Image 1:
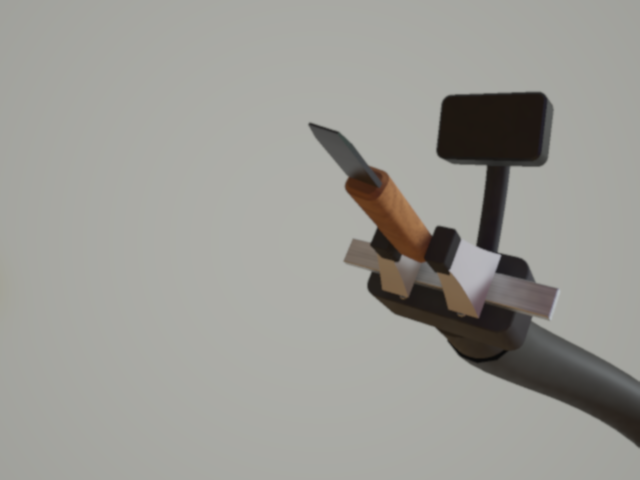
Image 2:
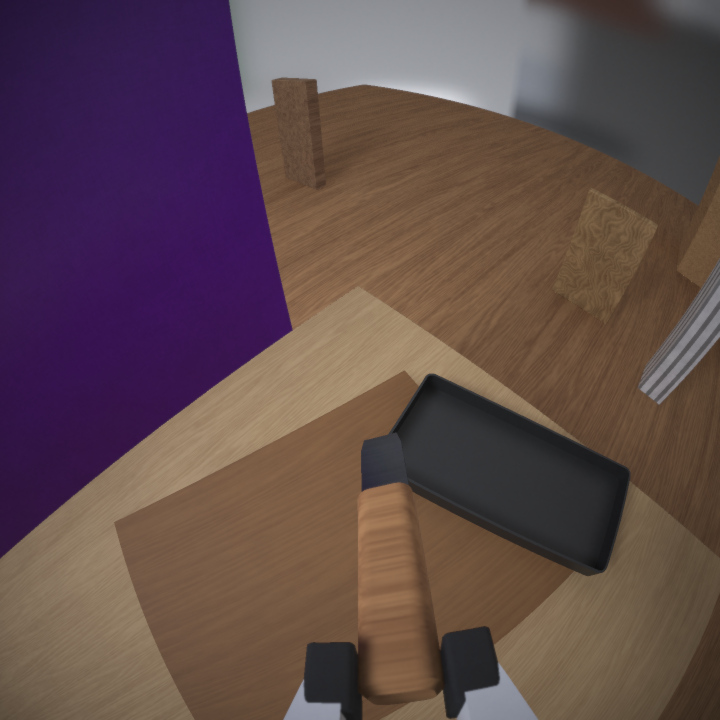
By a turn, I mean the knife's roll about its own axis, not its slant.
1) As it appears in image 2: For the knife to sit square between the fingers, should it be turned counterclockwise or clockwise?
clockwise
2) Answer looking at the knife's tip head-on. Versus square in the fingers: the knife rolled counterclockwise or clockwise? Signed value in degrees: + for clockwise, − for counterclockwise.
10
